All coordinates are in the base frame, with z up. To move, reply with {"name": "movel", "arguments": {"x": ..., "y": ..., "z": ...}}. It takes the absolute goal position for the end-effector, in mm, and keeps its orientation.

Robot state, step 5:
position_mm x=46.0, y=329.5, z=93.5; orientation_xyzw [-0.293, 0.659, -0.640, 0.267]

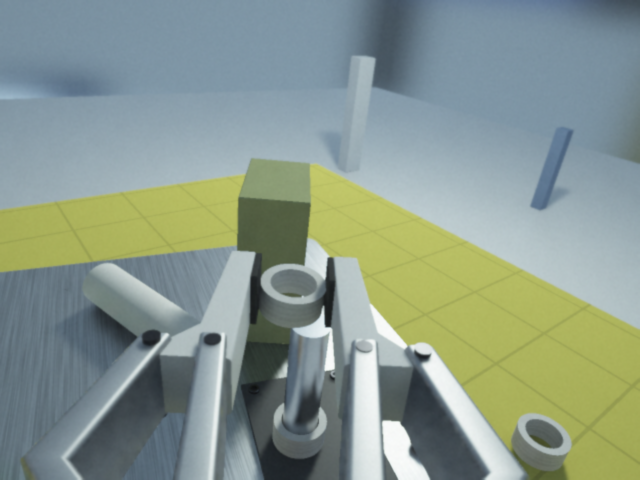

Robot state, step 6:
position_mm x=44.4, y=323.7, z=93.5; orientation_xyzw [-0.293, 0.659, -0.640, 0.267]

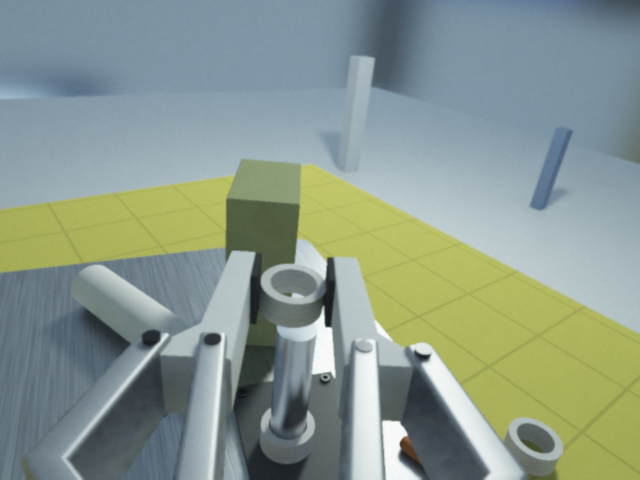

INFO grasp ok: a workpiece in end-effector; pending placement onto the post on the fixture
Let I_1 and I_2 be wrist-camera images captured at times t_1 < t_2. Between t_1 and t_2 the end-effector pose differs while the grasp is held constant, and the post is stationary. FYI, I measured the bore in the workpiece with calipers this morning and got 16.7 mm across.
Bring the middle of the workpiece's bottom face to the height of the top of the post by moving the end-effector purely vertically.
{"name": "movel", "arguments": {"x": 44.4, "y": 323.7, "z": 82.4}}
